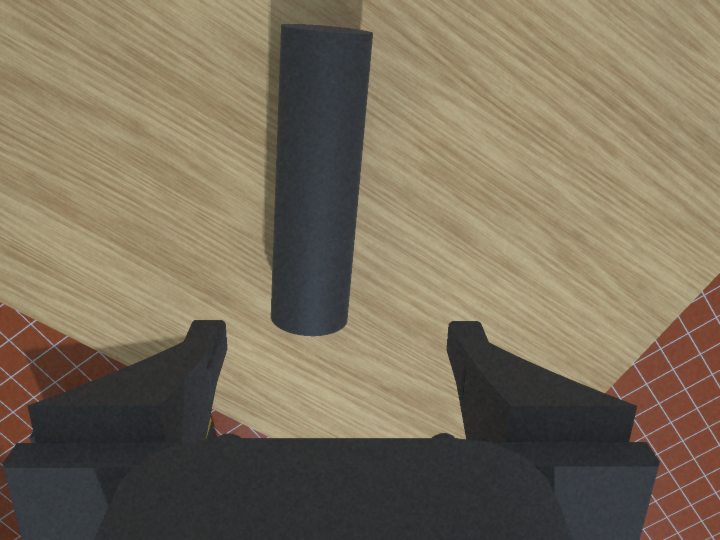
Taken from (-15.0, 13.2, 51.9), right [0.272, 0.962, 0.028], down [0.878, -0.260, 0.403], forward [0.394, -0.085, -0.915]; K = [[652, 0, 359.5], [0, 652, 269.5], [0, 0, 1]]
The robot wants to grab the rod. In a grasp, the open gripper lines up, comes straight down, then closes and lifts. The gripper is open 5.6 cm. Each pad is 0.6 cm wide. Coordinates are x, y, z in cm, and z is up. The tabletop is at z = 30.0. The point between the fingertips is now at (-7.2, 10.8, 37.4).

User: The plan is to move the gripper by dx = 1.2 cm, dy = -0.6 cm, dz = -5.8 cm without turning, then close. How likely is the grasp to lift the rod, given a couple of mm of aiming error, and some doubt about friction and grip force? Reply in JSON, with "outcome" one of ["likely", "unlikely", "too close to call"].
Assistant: {"outcome": "likely"}
